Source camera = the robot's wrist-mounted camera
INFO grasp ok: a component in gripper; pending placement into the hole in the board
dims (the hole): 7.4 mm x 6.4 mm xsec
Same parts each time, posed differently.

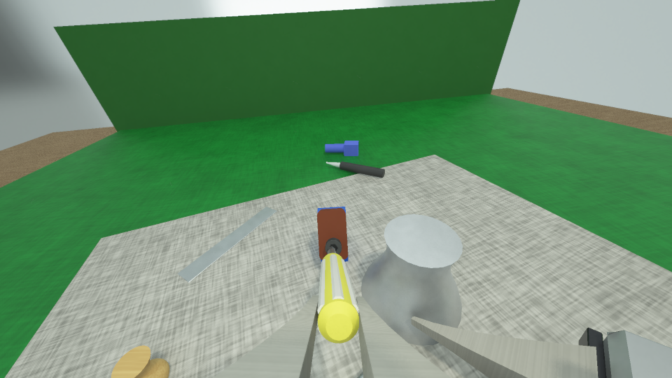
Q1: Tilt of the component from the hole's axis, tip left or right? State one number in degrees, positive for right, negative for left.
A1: -2

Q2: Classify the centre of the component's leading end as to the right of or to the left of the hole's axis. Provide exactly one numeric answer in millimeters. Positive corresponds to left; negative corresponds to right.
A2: 1.7

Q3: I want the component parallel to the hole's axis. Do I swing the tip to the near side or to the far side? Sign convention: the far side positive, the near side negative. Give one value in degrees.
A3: -3

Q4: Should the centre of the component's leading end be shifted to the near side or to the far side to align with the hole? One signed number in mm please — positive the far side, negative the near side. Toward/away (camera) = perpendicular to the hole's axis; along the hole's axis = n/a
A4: -1.6

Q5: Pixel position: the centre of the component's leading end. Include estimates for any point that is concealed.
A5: (331, 250)

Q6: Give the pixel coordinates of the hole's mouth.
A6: (333, 248)

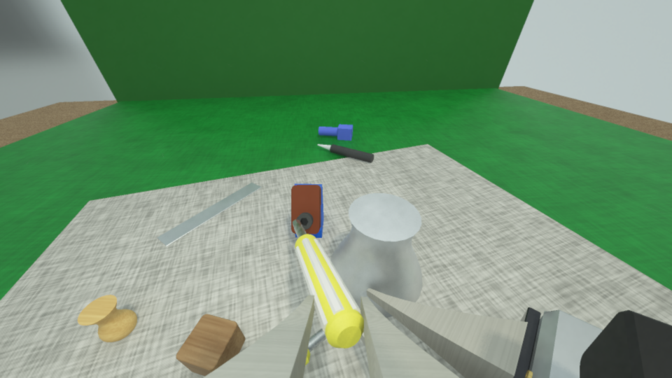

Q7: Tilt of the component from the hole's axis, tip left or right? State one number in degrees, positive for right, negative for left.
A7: -20

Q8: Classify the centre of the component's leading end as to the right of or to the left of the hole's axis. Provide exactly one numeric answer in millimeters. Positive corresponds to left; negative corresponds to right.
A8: 4.7

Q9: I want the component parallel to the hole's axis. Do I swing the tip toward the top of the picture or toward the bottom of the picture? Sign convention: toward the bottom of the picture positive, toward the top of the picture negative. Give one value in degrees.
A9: 10

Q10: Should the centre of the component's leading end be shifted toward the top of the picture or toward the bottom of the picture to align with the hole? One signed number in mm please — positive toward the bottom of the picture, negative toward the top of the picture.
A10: 1.7

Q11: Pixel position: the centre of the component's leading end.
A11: (296, 222)

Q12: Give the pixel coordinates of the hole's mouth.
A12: (304, 221)

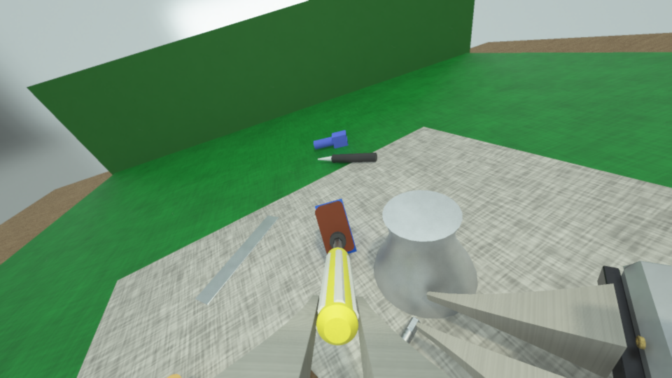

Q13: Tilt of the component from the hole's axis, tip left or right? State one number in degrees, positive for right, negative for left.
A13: 0

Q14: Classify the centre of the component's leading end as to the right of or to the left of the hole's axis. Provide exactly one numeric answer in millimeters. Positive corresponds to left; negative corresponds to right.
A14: 0.0

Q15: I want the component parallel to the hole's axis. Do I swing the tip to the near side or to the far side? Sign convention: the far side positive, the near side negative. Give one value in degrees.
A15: 0

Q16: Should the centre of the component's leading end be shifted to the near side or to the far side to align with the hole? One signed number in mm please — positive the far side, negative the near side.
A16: 0.0

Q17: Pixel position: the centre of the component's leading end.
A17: (337, 242)

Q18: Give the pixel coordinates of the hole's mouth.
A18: (337, 242)

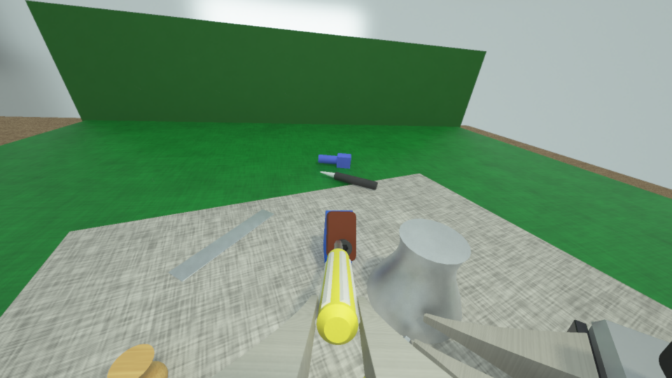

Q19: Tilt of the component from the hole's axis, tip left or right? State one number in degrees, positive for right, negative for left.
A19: 8

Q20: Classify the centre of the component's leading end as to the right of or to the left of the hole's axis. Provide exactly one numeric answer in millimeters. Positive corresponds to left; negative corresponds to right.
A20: 6.0

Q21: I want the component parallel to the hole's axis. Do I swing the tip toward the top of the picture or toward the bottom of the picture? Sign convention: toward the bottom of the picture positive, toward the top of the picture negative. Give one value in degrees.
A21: 5

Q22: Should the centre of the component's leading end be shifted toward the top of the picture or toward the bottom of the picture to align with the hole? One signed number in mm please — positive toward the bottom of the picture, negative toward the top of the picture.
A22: 5.4

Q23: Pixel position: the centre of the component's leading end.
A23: (338, 243)

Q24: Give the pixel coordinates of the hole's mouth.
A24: (344, 248)

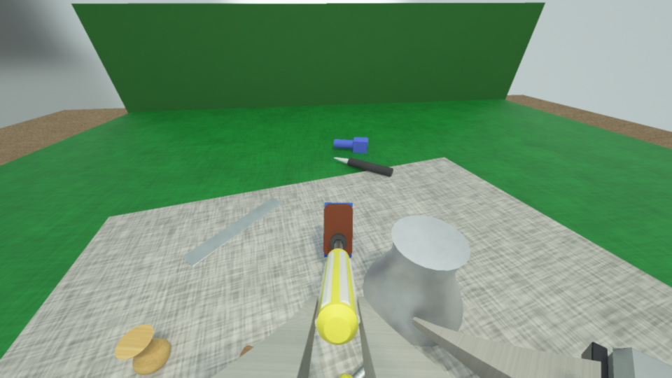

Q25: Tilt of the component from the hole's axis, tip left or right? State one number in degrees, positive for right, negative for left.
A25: 0

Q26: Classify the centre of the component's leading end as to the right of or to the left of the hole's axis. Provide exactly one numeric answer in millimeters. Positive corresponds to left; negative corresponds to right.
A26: 0.0

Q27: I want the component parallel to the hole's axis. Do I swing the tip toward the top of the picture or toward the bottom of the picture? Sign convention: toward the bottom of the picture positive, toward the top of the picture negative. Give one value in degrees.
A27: 0

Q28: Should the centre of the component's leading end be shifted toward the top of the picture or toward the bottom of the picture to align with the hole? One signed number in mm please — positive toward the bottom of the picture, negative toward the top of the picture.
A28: 0.0

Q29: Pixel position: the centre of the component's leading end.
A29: (338, 243)

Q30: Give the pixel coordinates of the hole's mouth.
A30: (338, 243)

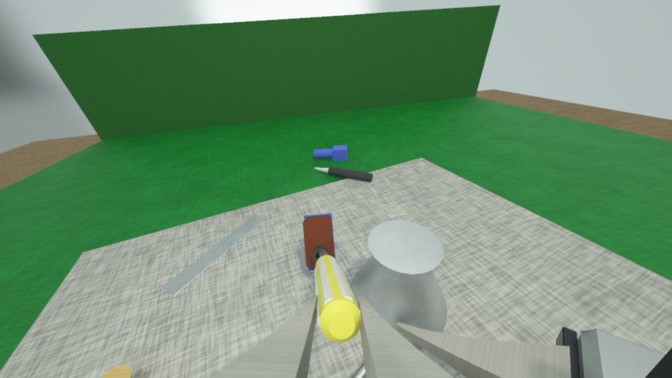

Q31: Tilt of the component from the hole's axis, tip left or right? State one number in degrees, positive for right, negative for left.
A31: -4

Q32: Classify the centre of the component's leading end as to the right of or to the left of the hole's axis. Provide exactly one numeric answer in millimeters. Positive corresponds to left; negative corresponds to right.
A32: -2.6

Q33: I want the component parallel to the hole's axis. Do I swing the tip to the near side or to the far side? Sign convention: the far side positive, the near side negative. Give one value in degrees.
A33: -4

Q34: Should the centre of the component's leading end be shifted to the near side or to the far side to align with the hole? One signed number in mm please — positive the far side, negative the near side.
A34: 3.6

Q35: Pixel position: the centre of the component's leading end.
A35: (323, 252)

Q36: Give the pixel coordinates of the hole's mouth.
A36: (319, 256)

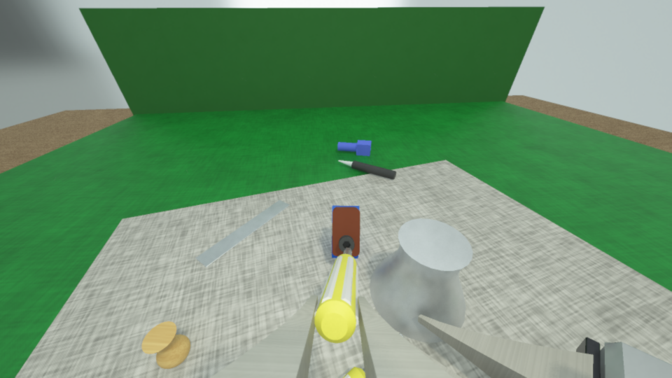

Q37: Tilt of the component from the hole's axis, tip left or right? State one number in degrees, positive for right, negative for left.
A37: 4

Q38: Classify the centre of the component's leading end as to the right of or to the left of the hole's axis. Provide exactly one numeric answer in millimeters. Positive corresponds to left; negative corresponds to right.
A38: -0.5

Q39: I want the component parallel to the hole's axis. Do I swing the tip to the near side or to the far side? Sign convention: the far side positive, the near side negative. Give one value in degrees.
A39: -4

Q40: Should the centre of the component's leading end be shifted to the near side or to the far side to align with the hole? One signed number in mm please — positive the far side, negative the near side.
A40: -2.5

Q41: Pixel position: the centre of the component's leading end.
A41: (348, 251)

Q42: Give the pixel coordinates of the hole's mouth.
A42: (346, 245)
